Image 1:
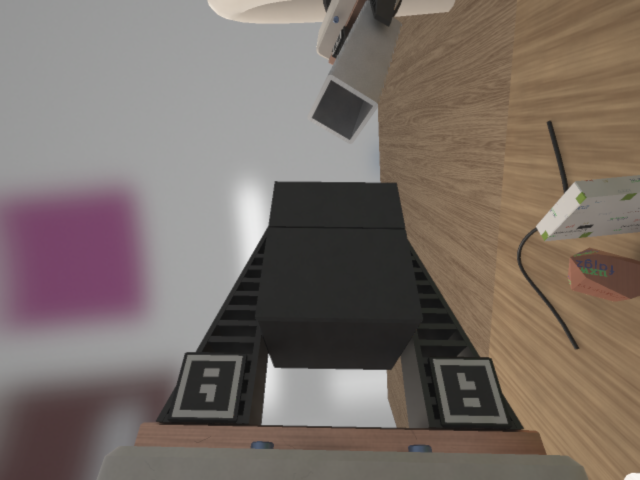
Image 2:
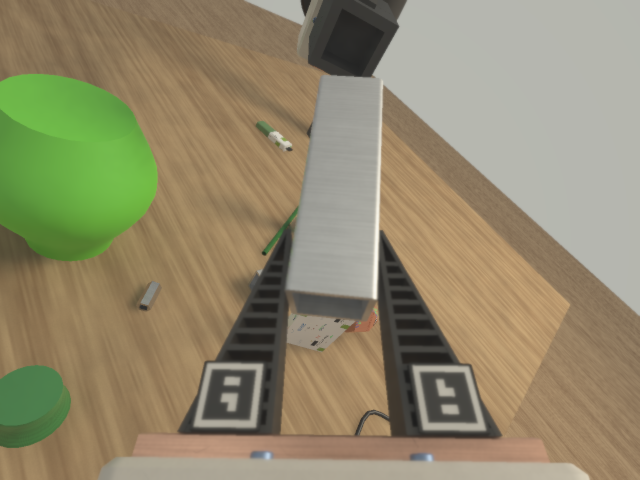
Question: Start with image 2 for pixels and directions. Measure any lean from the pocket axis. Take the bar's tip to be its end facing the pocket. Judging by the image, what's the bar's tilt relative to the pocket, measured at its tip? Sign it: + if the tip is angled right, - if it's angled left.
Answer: 9°
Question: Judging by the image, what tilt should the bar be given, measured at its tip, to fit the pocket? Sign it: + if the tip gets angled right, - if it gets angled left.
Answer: -9°
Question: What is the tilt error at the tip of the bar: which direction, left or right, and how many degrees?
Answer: Right, 9°
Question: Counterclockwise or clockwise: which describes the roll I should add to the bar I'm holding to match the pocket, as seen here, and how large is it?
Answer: Clockwise, 25°.
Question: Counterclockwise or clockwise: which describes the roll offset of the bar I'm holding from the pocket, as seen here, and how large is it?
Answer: Counterclockwise, 25°.
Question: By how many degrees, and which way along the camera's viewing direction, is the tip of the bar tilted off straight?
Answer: 11° toward the camera
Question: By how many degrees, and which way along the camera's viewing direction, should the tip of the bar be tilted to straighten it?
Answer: 11° away from the camera
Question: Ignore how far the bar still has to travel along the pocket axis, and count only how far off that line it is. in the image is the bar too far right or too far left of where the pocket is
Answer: too far left
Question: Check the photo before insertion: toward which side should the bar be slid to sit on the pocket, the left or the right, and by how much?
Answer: The right, 6.9 mm
